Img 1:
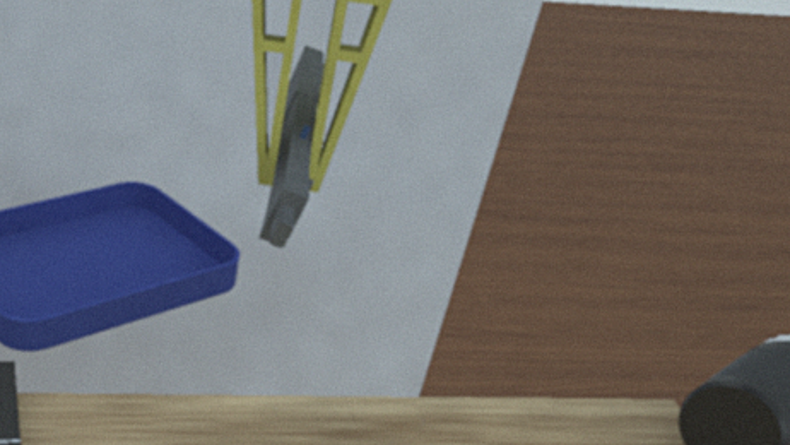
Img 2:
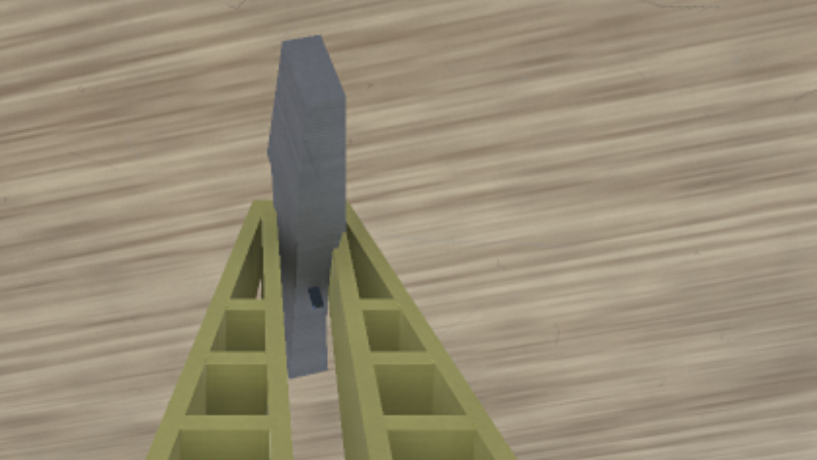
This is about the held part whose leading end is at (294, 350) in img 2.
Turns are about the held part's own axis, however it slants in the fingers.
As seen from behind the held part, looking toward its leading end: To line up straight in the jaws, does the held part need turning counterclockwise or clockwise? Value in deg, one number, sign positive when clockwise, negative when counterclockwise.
13.6
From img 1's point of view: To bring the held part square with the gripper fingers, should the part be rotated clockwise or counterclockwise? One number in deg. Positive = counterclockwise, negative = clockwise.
13.6
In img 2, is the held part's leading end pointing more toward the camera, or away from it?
away
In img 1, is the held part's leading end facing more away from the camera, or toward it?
toward
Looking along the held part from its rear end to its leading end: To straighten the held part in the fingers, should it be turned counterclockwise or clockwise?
clockwise
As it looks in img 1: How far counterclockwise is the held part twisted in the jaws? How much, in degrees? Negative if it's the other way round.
-13.6
